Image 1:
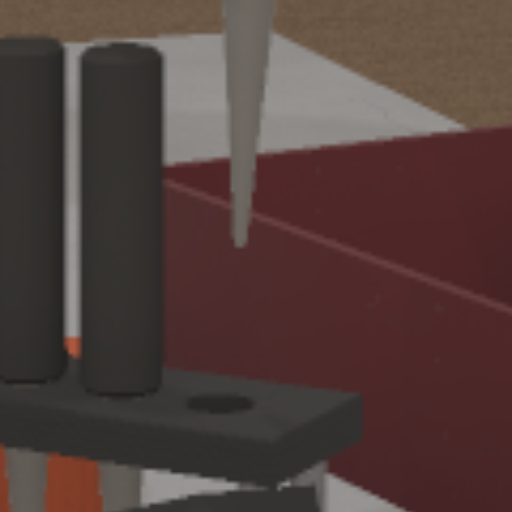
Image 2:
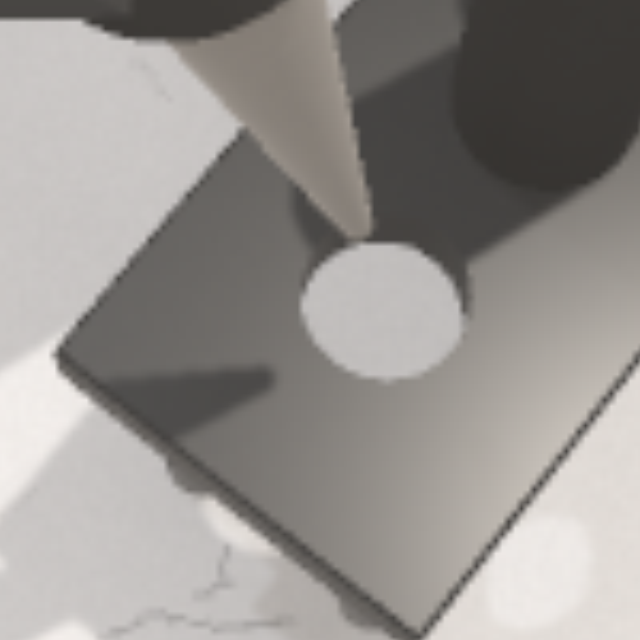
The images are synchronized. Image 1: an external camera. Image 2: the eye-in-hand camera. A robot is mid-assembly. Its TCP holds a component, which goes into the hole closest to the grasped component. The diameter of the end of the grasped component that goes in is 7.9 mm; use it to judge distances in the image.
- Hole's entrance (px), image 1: (219, 403)
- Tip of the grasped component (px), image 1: (239, 244)
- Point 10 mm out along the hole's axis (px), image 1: (220, 333)
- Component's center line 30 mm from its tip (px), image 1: (247, 35)
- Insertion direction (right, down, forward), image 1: [0.04, 0.96, 0.26]
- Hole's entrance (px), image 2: (386, 295)
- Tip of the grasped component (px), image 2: (357, 225)
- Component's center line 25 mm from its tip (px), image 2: (269, 54)
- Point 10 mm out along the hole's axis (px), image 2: (395, 251)
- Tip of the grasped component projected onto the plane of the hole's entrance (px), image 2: (341, 330)
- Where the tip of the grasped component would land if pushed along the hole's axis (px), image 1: (238, 407)
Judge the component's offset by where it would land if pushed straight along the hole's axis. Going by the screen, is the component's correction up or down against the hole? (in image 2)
The correction is up on the screen.
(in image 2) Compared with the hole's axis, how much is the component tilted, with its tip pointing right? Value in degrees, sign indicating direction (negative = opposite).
+10
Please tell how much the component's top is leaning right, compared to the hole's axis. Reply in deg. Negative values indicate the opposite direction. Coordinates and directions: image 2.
-10
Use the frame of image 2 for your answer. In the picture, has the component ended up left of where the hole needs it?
Yes
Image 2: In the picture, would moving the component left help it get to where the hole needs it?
No
